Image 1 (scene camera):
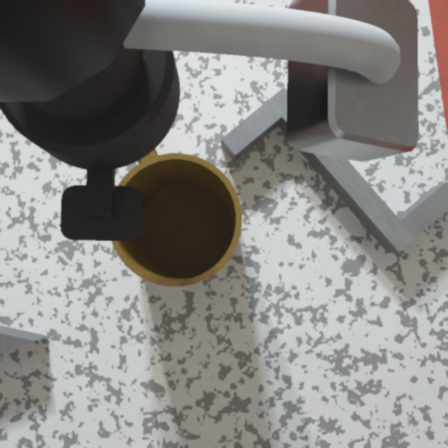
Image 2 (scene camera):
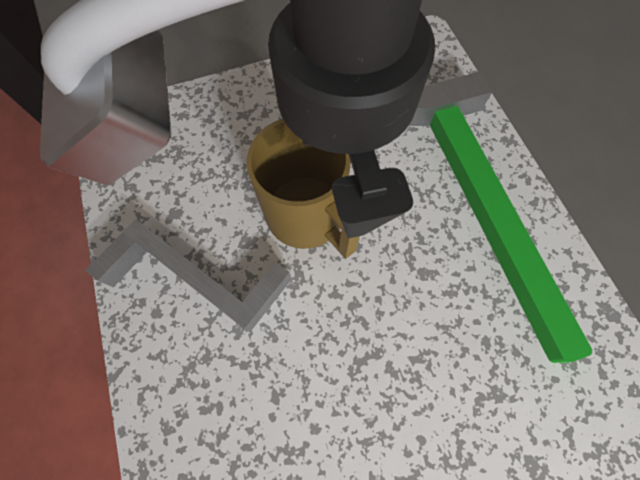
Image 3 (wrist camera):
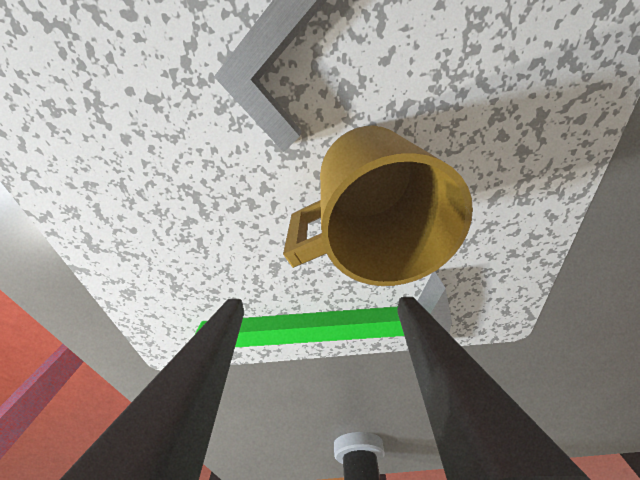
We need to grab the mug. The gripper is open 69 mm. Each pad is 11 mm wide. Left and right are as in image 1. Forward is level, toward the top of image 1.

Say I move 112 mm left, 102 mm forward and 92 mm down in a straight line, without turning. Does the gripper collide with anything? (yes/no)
no
